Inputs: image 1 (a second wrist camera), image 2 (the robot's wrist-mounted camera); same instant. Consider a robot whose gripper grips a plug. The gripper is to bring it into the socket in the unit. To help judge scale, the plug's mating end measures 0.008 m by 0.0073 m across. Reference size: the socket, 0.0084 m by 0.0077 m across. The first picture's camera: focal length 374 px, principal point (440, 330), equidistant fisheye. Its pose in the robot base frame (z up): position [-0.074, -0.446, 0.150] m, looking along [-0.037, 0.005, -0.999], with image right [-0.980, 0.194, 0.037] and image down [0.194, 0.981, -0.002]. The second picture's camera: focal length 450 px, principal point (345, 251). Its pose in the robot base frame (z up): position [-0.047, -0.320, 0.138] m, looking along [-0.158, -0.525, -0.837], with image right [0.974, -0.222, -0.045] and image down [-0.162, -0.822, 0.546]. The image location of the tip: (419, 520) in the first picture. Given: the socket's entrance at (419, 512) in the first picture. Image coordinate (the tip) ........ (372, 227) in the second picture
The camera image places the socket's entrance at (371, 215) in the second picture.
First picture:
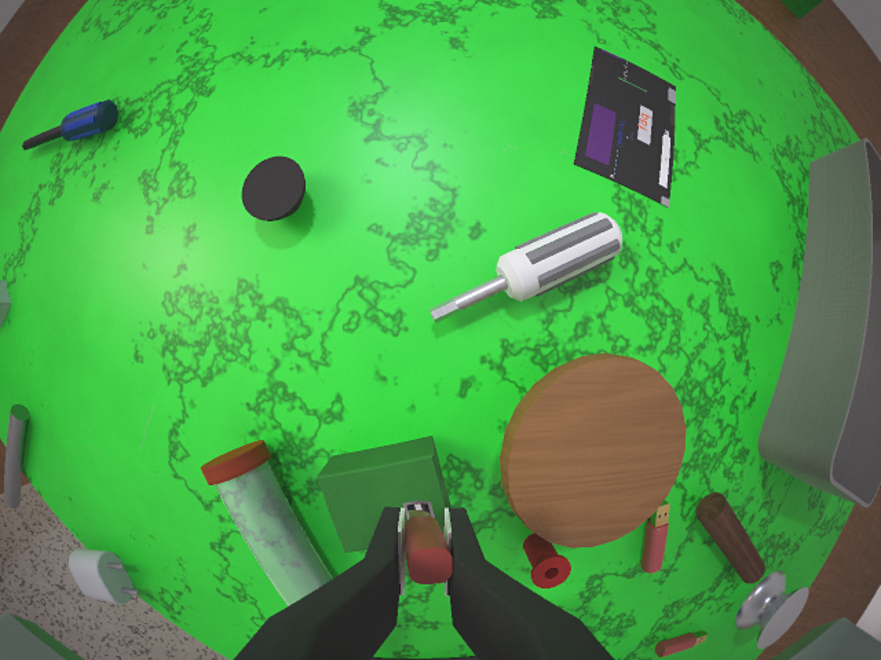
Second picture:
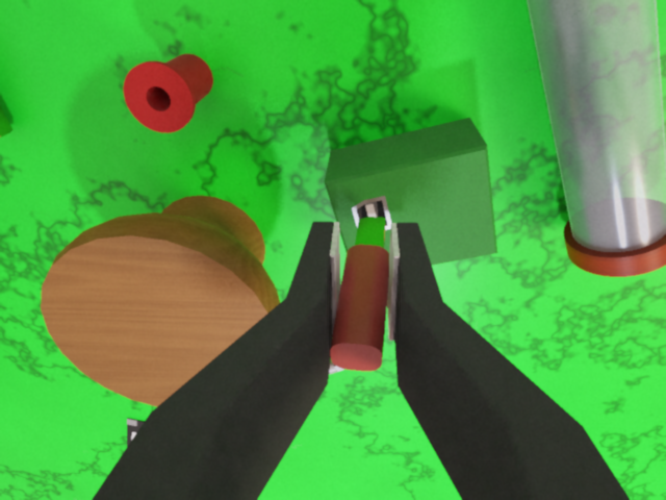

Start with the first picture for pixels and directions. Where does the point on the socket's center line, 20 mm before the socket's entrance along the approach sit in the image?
(418, 541)
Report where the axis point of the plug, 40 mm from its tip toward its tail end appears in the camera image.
(430, 564)
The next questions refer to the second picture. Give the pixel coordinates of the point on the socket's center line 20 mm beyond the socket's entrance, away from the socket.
(372, 254)
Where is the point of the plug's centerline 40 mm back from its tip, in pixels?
(356, 353)
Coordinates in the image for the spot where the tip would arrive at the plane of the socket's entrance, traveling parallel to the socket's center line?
(372, 216)
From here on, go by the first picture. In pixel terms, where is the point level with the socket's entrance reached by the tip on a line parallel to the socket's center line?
(419, 512)
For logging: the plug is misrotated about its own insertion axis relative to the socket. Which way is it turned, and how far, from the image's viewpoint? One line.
clockwise 14.2 degrees
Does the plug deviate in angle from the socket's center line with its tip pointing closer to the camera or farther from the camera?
Farther
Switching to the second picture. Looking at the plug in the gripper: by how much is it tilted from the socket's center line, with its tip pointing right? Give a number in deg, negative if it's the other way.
5.1
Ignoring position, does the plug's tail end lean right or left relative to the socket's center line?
Left
